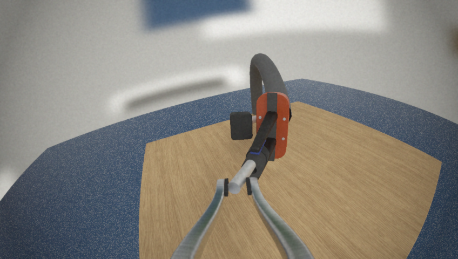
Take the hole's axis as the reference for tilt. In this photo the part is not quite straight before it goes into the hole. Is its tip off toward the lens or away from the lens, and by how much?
Away from the lens, 9.2°
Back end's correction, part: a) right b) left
a
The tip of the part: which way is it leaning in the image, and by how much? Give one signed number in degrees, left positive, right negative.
-4.7°
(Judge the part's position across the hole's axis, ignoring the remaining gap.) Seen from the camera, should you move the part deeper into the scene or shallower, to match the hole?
Deeper
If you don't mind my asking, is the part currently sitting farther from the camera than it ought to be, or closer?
closer
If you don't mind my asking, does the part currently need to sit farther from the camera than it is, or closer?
farther
